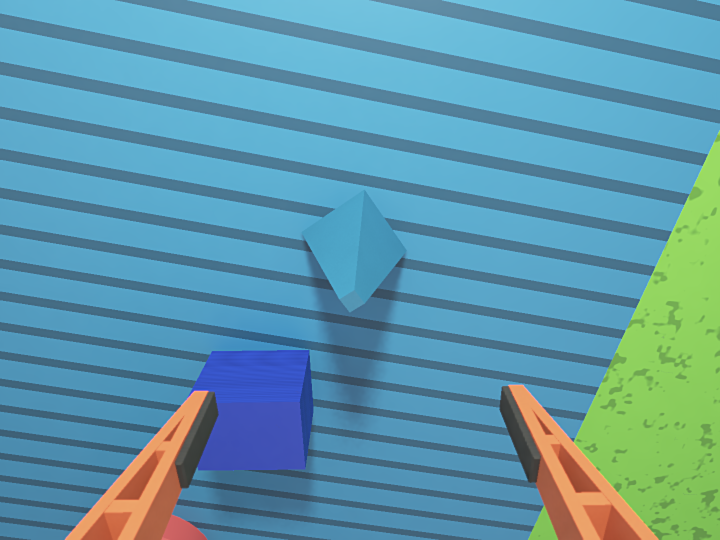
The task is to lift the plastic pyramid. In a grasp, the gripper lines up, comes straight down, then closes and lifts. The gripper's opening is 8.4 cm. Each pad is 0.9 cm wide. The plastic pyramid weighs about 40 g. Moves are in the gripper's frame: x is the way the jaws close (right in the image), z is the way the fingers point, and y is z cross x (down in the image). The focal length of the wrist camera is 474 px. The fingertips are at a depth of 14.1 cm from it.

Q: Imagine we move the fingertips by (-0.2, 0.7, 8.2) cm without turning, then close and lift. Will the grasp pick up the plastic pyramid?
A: No.

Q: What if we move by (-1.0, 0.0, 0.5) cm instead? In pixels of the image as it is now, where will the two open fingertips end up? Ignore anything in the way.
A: (190, 392) and (464, 387)

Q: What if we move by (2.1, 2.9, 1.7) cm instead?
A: (300, 435) and (538, 431)
